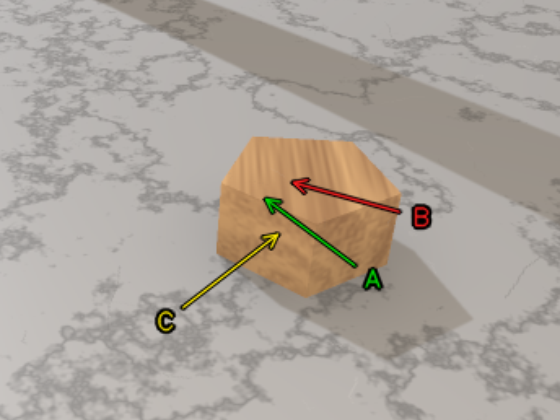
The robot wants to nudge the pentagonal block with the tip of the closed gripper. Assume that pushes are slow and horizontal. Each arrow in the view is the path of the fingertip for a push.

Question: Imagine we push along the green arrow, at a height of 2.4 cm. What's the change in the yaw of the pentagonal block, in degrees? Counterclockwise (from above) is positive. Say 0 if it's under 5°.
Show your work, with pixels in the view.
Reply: The push goes from (355, 265) to (266, 199).
In the view, it goes mostly left.
The center of mass is at (303, 209). Projected to the push's height, it's at (305, 189).
The push's line passes below the center of mass.
Pushing left, below the center of mass, turns it clockwise.
Answer: -37
